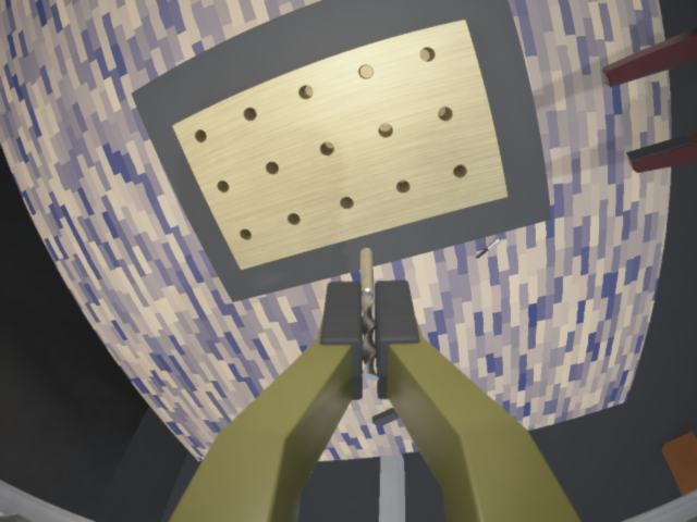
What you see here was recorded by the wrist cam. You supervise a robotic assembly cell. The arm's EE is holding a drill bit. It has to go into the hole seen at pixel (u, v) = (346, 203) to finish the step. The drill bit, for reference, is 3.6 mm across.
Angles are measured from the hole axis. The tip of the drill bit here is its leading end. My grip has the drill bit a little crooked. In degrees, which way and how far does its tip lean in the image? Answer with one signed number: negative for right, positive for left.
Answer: 2.6°
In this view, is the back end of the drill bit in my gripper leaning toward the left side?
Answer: No
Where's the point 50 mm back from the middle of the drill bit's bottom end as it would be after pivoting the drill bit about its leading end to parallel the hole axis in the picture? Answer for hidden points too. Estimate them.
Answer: [358, 370]
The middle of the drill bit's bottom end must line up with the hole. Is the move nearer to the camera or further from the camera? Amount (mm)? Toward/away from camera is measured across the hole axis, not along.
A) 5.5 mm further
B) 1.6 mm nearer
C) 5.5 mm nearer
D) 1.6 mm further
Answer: C
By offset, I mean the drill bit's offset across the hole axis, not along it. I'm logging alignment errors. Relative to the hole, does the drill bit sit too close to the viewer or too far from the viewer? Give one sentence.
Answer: It sits too far from the viewer.
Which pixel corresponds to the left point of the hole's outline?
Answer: [340, 202]
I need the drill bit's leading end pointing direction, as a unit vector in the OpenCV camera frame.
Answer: [0.03, -0.48, 0.87]
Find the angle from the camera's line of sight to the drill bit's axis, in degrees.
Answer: 28.0°
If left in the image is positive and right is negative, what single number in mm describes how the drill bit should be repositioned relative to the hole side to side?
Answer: +8.5 mm
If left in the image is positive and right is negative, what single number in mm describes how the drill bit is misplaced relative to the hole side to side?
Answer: -8.5 mm
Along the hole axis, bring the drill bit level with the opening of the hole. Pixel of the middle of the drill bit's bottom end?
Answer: [368, 220]
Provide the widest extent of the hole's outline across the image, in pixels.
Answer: 13 px
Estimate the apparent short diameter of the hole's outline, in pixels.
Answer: 12 px
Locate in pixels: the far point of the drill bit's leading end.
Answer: [365, 257]
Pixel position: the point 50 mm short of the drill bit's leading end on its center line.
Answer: [370, 371]
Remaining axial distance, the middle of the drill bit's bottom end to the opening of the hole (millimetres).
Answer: 25.6 mm
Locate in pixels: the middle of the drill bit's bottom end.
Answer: [366, 252]
